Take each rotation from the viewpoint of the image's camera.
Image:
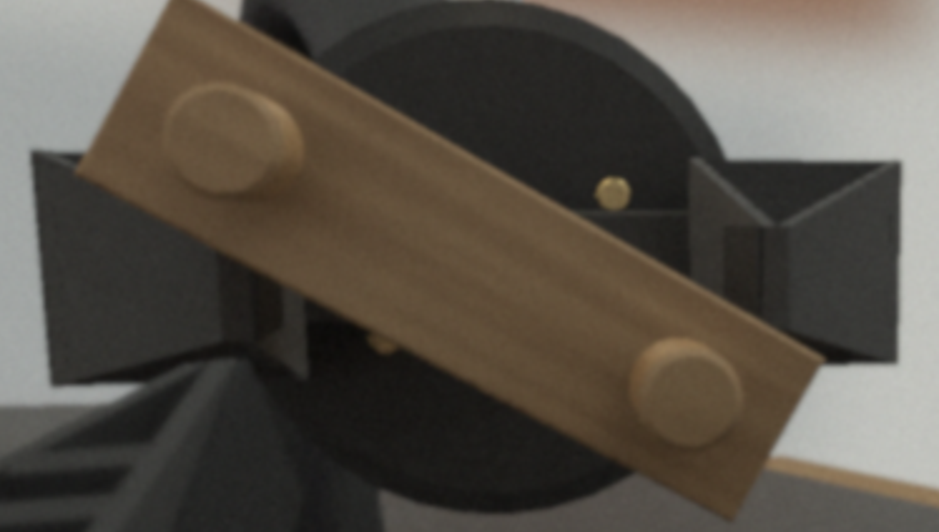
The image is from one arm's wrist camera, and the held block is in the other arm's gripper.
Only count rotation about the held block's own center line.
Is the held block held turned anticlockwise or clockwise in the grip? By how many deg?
30.1° clockwise

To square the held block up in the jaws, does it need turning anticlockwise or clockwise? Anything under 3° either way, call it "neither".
Anticlockwise
